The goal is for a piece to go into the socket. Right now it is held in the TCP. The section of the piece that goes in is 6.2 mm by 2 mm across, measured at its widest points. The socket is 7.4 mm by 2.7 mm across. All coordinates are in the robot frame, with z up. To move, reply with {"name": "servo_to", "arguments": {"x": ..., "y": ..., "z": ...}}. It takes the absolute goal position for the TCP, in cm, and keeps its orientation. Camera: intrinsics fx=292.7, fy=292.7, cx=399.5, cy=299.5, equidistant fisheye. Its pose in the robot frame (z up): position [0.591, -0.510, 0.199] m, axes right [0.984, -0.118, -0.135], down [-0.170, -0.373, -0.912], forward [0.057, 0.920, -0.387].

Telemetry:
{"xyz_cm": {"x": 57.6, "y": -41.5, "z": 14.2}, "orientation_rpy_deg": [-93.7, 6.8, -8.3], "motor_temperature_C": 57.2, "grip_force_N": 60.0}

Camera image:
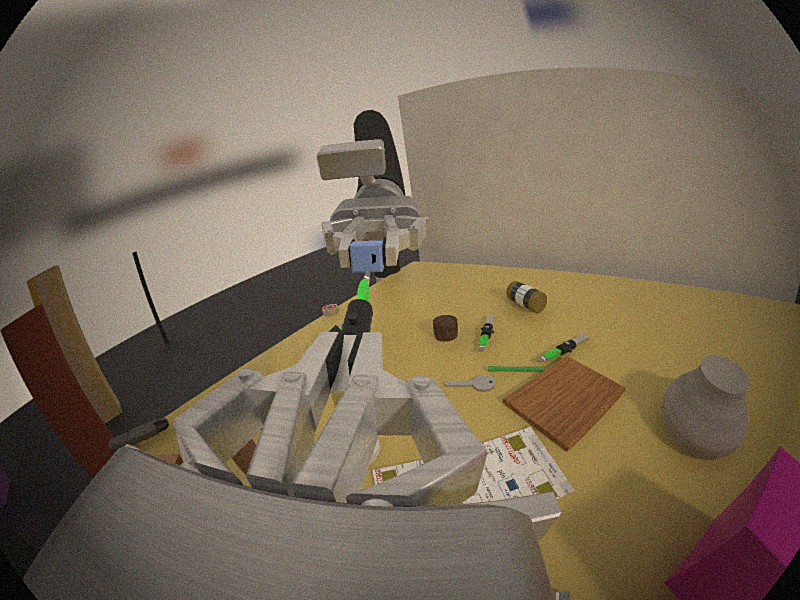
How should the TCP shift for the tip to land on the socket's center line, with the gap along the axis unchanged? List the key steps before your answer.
Now at {"x": 57.6, "y": -41.5, "z": 14.2}
Move by {"x": -0.1, "y": 0.0, "z": 0.2}
x: 57.6 - 0.1 = 57.5
y: -41.5 + 0.0 = -41.5
z: 14.2 + 0.2 = 14.4
Answer: {"name": "servo_to", "arguments": {"x": 57.5, "y": -41.5, "z": 14.4}}
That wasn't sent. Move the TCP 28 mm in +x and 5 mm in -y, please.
{"name": "servo_to", "arguments": {"x": 60.4, "y": -42.0, "z": 14.2}}
